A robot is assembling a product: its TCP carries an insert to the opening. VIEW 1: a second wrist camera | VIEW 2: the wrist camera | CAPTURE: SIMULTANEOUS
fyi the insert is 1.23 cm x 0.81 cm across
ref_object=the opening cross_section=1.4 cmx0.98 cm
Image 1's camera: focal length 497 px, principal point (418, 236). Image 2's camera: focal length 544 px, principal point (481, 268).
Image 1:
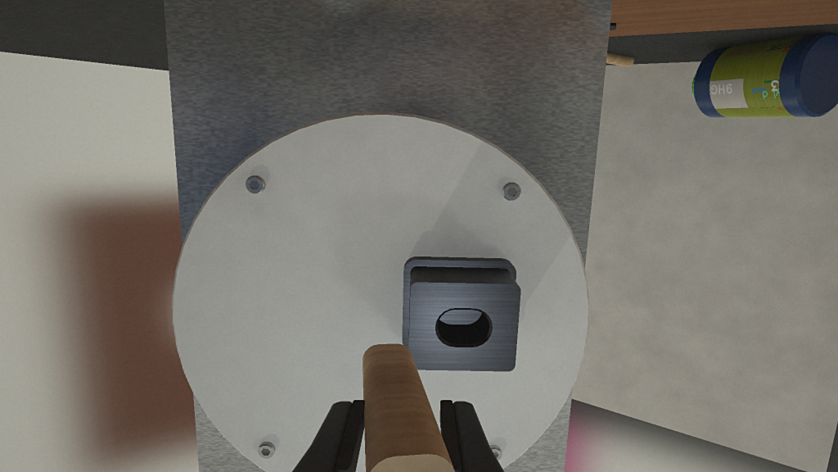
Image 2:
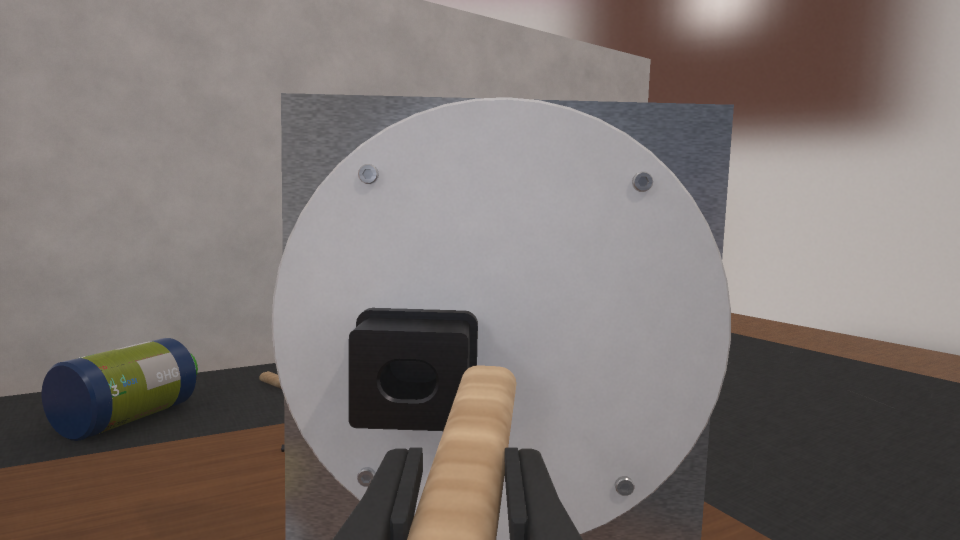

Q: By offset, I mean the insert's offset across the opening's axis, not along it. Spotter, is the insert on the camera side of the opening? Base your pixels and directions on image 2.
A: Yes

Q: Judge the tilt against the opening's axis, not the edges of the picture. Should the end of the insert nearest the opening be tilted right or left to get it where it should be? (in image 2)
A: left

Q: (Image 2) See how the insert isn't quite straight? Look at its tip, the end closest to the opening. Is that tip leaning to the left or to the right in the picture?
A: Right

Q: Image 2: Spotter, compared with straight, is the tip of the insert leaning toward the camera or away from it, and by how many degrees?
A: Toward the camera, 10°

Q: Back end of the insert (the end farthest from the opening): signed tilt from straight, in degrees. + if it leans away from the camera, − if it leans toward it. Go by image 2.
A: 10°

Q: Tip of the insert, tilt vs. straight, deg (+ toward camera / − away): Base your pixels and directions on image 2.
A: 10°

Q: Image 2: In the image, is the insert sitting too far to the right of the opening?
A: Yes

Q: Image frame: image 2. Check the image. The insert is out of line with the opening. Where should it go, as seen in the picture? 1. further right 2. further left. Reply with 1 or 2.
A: 2
